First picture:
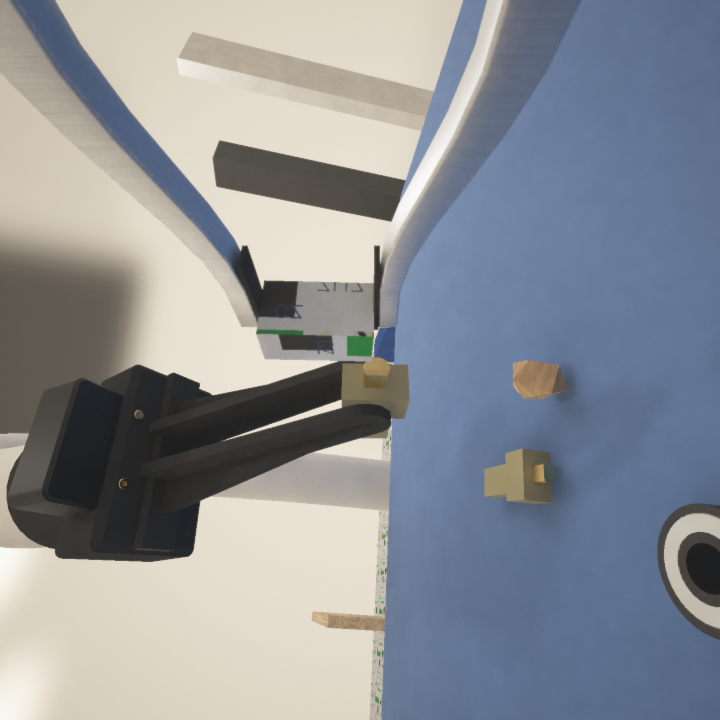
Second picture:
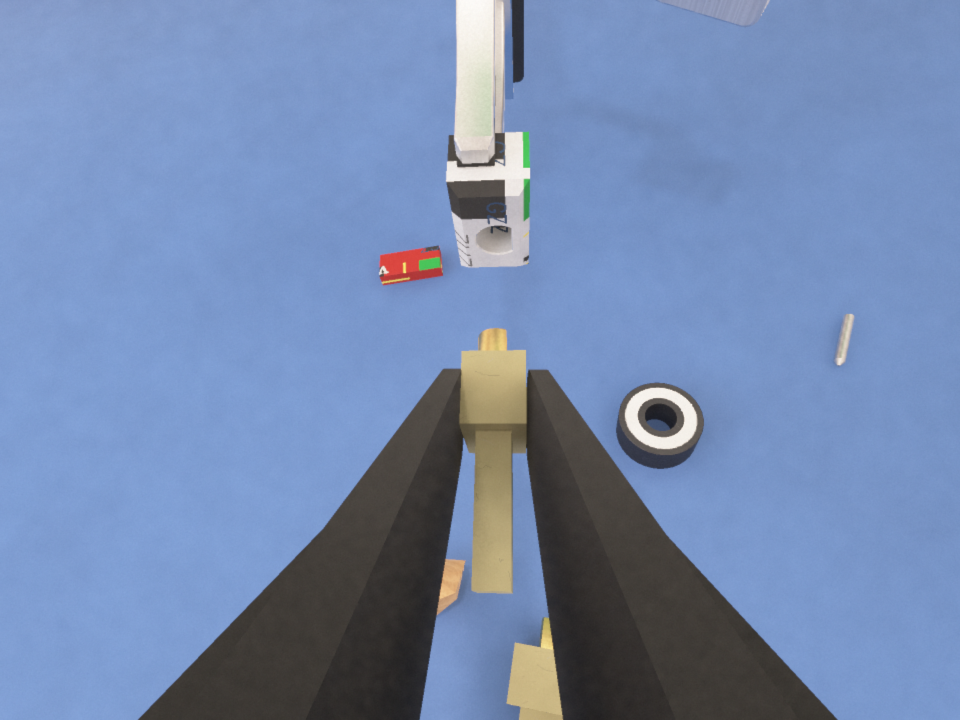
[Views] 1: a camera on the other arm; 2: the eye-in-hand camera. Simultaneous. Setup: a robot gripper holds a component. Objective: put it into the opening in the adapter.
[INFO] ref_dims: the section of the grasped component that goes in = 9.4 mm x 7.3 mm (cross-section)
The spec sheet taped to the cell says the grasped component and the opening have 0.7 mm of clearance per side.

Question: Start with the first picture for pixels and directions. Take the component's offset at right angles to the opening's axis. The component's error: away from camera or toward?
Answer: Away from the camera.
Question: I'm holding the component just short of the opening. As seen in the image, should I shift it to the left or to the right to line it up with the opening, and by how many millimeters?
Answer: To the left, 16.1 mm
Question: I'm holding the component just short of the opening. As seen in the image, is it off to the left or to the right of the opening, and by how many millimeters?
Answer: To the right, 16.1 mm
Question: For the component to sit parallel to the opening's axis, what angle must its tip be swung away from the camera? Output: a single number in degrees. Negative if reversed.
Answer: 0
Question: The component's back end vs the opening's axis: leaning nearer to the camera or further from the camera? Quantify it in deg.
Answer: 0 degrees
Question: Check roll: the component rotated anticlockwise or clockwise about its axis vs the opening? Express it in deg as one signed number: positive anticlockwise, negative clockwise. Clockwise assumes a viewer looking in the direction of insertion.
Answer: 0
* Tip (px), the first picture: [377, 368]
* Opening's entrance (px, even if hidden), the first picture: [327, 342]
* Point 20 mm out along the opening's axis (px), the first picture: [330, 373]
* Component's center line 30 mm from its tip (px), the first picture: [372, 403]
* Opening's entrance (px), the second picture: [497, 240]
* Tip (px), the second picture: [496, 336]
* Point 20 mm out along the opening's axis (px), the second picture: [497, 312]
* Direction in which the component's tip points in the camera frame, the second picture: [0.02, -0.92, 0.40]
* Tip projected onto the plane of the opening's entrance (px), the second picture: [496, 278]
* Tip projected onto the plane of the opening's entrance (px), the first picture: [380, 341]
